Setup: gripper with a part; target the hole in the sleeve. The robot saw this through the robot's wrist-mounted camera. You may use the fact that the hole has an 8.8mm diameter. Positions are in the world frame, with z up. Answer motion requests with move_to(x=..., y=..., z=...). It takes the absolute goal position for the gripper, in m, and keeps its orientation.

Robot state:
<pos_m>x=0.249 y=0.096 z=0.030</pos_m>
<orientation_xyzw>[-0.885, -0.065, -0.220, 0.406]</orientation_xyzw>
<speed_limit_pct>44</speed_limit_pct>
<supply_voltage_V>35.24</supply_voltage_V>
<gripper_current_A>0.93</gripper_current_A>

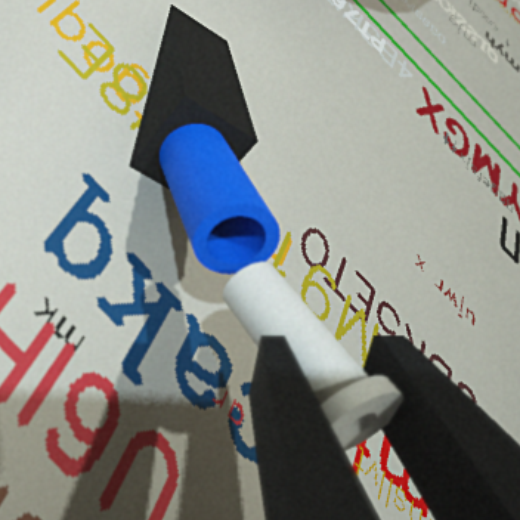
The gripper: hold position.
move_to(x=0.249, y=0.096, z=0.030)
